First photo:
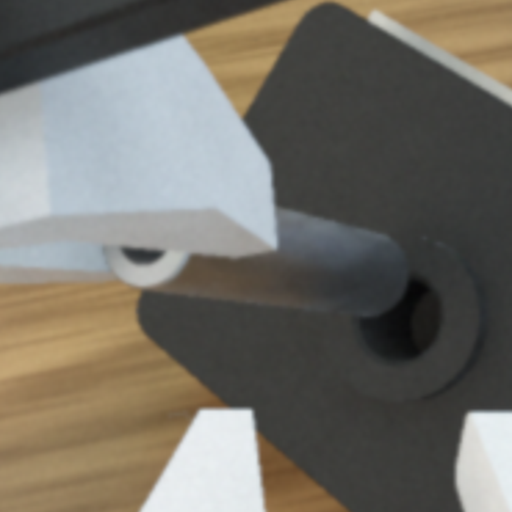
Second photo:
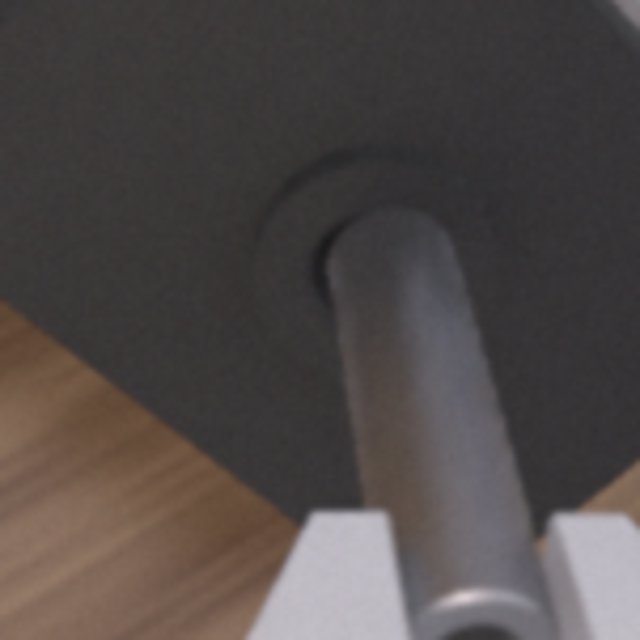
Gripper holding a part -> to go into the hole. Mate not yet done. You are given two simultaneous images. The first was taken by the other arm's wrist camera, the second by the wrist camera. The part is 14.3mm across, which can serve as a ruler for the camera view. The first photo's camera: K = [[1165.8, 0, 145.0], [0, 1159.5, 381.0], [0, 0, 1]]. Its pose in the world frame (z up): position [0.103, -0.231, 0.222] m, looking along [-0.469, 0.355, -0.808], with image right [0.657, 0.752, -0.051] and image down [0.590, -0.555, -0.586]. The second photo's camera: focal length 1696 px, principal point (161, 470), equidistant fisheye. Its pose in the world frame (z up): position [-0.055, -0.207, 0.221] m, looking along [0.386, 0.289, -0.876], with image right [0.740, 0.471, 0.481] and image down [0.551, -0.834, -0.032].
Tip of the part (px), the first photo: (369, 274)
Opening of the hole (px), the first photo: (397, 318)
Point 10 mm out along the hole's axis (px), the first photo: (373, 315)
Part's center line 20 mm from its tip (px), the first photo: (315, 264)
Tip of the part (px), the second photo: (391, 265)
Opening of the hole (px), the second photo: (377, 274)
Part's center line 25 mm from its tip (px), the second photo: (418, 385)
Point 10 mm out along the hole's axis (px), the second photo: (385, 316)
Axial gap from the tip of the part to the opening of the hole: 10.5 mm
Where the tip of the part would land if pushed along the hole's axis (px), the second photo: (382, 222)
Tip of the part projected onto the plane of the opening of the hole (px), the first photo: (394, 279)

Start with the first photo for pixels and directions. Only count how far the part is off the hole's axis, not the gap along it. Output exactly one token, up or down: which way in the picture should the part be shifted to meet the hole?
down

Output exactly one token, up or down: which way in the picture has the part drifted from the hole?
up

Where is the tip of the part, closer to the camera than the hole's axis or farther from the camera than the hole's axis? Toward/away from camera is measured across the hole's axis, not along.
Farther

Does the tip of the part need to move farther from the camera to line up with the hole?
No
